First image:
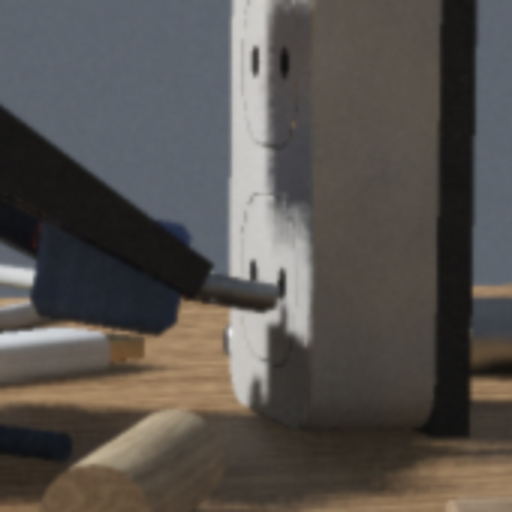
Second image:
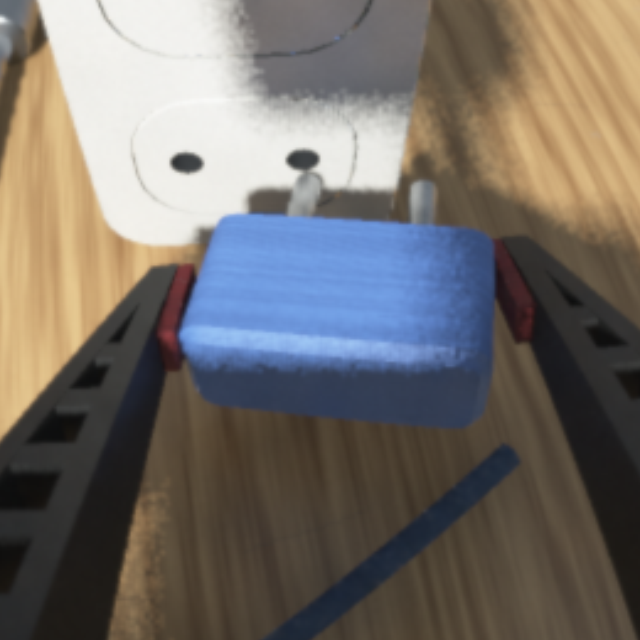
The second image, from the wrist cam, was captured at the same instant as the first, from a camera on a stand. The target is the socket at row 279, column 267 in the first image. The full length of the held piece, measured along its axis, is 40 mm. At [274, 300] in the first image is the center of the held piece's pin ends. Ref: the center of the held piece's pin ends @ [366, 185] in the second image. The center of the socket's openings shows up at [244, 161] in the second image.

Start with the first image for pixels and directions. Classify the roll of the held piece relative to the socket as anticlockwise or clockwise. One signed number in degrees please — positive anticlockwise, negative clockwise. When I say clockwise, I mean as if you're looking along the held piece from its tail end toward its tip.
6
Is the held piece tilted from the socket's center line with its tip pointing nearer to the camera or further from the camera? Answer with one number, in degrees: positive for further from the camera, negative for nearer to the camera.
-12
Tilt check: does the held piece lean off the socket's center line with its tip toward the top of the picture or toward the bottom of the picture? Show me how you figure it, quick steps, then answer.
Tip at [274, 300]
30 mm back along its center line: [96, 269]
If it were straight, that would be at [97, 302]
The difference has a component of 33.1 px toward the top of the picture
At about 6.08 px/mm, that's 33.1 / 6.08 = 5.4 mm
Its tail end leans asin(5.4 / 30) = 10° that way, so its tip points toward the bottom of the picture
Answer: Down
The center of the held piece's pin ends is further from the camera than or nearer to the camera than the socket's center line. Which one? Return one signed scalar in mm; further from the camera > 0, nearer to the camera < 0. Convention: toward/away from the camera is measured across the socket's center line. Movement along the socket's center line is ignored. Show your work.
The first image: tip at [274, 300], socket at [267, 279]
The second image: tip at [366, 185], socket at [244, 161]
Let g be the gap along the axis, d the offset away from the first image's camera, and s the offset downward in the first image
s ≈ 3.5 mm
In the first image it looks -1.1 mm out along the axis: 0.97 g + 0.26 d = -1.1
In the second image it looks 19.7 mm across the axis (right is positive): -0.99 d + 0.13 s = 19.7
Solving: g = 4.1 mm, d = -19.4 mm
Answer: -19.4
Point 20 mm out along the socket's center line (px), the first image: [154, 280]
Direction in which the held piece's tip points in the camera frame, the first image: [0.99, 0.17, 0.03]
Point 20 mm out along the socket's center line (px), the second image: [244, 264]
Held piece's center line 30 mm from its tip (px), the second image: [342, 330]
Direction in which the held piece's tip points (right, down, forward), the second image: [0.17, -0.75, 0.64]
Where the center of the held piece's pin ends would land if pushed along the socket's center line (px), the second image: [363, 165]
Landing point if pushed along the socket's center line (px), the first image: [298, 299]
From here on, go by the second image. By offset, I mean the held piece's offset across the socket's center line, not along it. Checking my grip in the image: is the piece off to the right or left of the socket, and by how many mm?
Right, 19.5 mm
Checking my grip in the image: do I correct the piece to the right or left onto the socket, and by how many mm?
Left, 19.5 mm
